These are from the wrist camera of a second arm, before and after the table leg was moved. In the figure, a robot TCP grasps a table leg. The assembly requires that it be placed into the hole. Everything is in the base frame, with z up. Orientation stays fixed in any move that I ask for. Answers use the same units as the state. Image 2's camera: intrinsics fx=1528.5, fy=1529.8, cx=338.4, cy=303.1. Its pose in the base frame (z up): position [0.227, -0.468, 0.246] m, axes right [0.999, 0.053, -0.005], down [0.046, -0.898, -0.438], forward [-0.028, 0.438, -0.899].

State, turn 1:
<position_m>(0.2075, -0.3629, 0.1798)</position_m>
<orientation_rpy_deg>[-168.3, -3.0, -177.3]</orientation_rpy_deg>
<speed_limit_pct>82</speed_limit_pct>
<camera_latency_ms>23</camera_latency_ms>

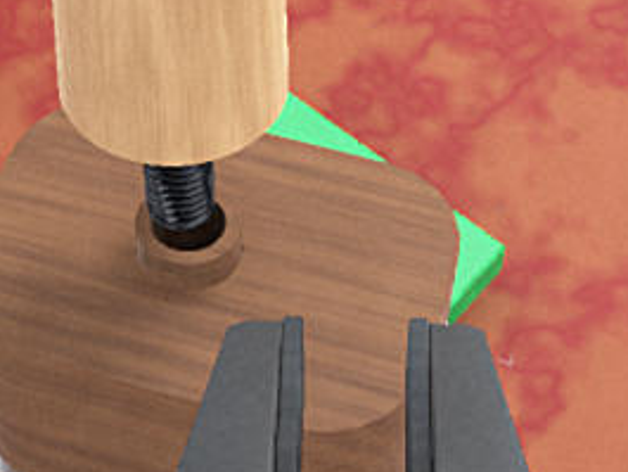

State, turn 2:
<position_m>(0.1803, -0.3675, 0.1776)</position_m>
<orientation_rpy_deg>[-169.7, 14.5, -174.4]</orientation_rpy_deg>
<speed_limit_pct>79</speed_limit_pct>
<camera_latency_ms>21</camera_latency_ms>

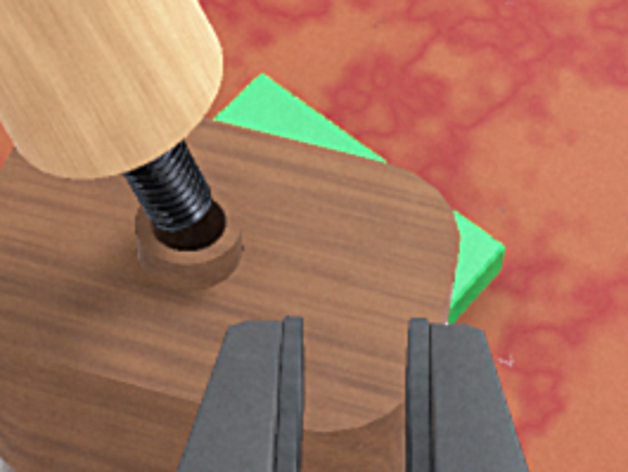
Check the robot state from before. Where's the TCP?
(0.1803, -0.3675, 0.1776)
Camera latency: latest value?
21 ms
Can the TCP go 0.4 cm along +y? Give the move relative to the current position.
(0.0000, 0.0040, 0.0000)
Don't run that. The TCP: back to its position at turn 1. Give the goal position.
(0.2075, -0.3629, 0.1798)
